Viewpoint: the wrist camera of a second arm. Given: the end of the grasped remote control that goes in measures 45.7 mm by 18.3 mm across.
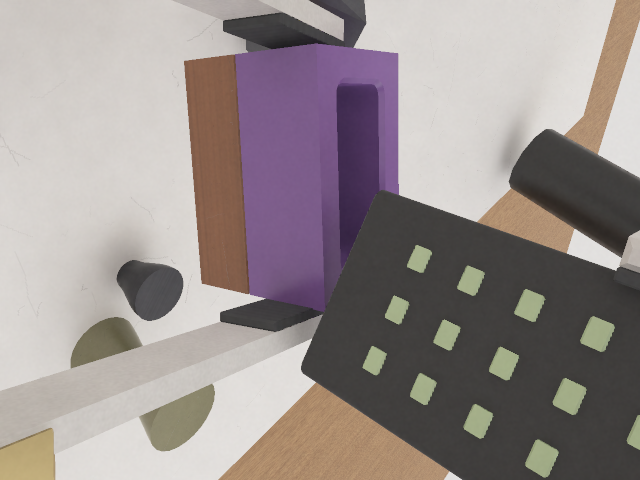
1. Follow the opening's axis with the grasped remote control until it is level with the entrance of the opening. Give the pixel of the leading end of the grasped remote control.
[330, 281]

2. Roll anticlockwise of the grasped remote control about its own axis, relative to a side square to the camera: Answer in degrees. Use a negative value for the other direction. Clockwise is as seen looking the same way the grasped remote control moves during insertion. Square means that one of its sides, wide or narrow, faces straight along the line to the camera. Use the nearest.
5

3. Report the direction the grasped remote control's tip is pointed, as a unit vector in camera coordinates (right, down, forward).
[-0.72, -0.33, 0.61]

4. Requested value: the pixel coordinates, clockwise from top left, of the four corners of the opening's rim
[339, 82], [382, 84], [383, 256], [343, 272]

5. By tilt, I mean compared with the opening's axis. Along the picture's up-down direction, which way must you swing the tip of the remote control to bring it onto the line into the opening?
Downward

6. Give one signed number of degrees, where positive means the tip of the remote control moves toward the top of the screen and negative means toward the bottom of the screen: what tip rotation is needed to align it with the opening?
-13

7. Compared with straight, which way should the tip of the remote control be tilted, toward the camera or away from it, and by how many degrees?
Toward the camera, 2°

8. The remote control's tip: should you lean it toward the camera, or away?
toward

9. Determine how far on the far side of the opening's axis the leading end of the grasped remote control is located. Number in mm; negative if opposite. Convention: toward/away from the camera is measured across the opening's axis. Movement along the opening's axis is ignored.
-9.0

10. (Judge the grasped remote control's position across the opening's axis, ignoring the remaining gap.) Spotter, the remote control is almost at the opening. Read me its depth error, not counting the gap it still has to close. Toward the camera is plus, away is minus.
+9.0 mm

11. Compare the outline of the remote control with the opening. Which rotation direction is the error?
Clockwise

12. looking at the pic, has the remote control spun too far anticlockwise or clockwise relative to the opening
clockwise

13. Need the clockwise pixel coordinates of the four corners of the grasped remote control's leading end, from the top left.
[377, 188], [411, 209], [339, 373], [298, 370]

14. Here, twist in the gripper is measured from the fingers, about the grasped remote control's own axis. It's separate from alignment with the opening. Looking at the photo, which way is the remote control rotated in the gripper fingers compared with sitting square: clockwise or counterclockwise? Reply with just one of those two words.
clockwise

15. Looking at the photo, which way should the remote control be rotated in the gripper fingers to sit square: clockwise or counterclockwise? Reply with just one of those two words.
counterclockwise

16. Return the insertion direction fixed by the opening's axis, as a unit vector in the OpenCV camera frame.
[-0.78, -0.11, 0.61]

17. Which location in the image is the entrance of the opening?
[363, 176]

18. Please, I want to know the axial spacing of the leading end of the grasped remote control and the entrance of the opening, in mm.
8.1
